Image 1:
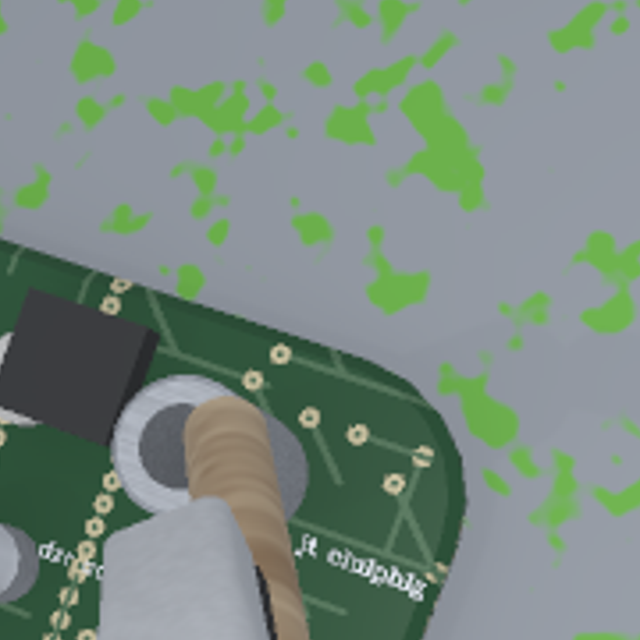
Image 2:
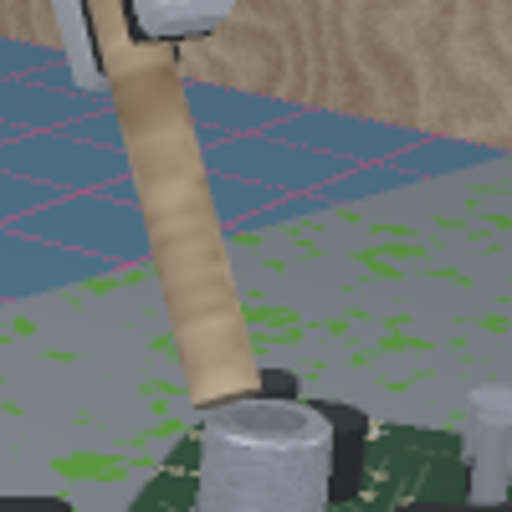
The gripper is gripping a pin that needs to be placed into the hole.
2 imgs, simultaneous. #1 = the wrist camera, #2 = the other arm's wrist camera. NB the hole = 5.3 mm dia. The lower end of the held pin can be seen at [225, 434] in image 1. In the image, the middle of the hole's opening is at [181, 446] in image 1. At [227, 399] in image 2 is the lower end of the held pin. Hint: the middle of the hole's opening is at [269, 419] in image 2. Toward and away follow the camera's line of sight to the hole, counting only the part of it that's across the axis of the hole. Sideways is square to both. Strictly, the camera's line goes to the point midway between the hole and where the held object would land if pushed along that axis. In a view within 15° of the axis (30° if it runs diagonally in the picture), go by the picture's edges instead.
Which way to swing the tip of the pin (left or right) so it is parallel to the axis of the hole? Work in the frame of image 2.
Left
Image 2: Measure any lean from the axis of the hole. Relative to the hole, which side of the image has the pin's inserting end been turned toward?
Right
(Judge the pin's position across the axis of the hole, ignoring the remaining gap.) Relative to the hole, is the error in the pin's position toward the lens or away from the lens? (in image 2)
Toward the lens
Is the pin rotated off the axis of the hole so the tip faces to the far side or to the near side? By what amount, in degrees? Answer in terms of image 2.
29.0° to the near side
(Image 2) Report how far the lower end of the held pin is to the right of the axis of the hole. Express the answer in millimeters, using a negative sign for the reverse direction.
-3.0
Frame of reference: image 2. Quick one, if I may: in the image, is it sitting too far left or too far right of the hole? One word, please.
left
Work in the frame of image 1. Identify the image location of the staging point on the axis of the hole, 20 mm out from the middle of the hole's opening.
[82, 400]
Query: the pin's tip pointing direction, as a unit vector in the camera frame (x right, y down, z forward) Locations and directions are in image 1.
[0.04, -0.43, 0.90]
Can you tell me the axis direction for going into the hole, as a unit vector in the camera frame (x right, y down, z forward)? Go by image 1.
[0.33, 0.09, 0.94]
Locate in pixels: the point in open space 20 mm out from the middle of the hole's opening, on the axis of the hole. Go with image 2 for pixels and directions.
[294, 142]
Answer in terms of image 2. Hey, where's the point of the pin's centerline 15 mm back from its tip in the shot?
[174, 193]
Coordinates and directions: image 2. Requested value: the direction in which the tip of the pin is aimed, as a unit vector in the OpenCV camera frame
[0.27, 0.94, -0.22]
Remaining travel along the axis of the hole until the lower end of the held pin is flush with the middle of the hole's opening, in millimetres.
1.6 mm
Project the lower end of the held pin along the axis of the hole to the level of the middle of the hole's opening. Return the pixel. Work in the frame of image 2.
[225, 420]
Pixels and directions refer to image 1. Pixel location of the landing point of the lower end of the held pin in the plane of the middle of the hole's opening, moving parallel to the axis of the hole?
[231, 438]
